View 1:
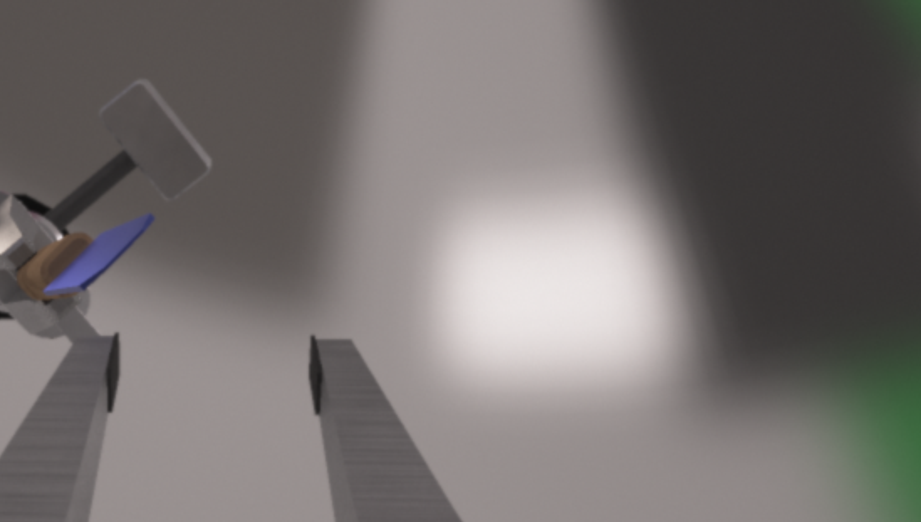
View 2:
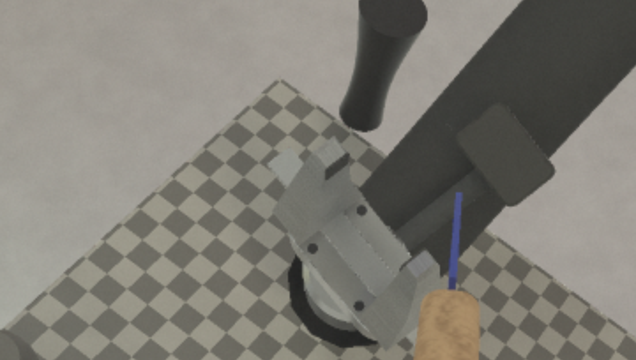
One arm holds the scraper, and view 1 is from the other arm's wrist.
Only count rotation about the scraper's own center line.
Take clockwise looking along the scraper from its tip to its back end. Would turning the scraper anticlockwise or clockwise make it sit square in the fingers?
clockwise
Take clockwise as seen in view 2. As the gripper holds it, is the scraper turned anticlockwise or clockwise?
clockwise
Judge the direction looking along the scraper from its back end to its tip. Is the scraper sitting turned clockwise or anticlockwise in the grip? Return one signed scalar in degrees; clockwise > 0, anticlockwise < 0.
4
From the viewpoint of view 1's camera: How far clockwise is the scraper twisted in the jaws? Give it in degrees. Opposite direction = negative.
-4
